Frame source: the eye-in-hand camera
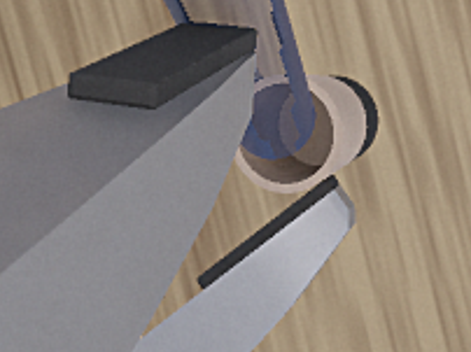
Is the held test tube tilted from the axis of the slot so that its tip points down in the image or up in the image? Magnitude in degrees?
17° down

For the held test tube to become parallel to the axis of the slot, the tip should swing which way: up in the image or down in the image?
up

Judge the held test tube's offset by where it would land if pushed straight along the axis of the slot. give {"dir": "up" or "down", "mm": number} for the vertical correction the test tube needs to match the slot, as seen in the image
{"dir": "down", "mm": 2.5}

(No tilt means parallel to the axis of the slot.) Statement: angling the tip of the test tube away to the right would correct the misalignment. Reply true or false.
true

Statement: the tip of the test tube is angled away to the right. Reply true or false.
false

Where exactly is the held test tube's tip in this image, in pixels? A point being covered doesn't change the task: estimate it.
(274, 118)

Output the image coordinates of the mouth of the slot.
(285, 132)

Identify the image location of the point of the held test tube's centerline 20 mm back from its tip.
(258, 78)

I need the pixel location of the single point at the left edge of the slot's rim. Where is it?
(237, 132)

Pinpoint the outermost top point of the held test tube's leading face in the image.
(275, 81)

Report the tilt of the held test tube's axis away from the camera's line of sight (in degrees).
17

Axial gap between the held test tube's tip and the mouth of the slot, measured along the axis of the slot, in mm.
Hard to tell when looking along the axis: roughly 5 to 25 mm. A side view would help.

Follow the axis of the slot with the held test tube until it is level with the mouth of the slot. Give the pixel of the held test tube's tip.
(282, 116)

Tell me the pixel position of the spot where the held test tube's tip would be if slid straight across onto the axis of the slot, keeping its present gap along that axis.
(276, 135)
